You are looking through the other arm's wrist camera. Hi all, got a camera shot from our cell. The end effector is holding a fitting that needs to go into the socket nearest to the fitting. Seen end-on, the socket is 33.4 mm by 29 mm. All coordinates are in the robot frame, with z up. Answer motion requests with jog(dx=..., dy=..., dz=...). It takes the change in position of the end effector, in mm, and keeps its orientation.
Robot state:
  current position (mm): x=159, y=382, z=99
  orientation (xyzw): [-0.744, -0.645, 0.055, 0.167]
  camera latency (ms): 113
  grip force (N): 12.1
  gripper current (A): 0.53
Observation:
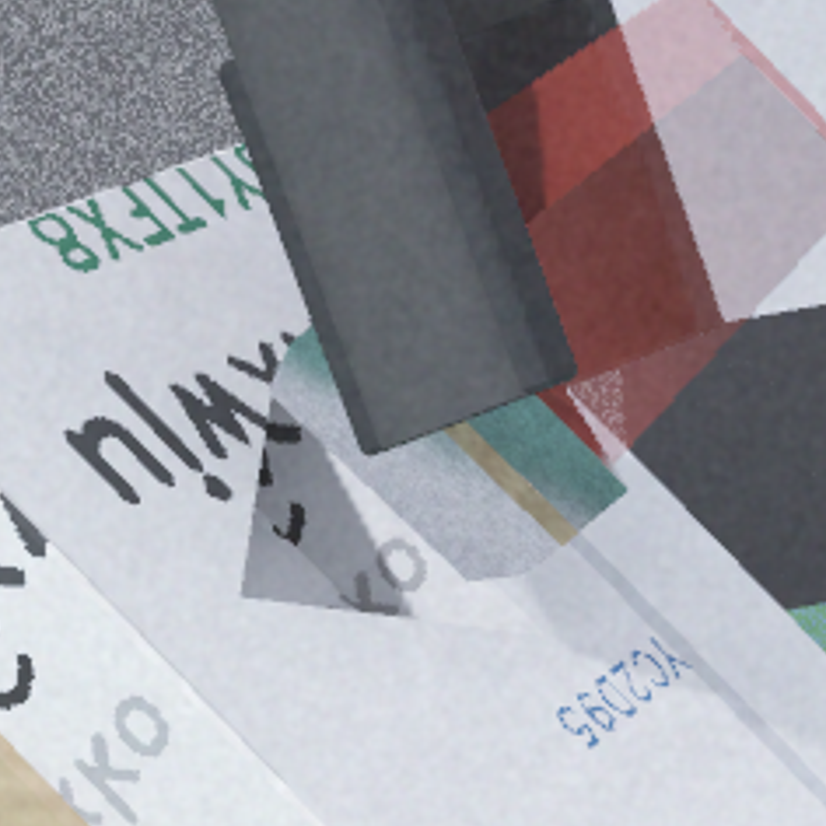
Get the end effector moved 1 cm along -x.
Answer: jog(dx=-10, dy=0, dz=0)
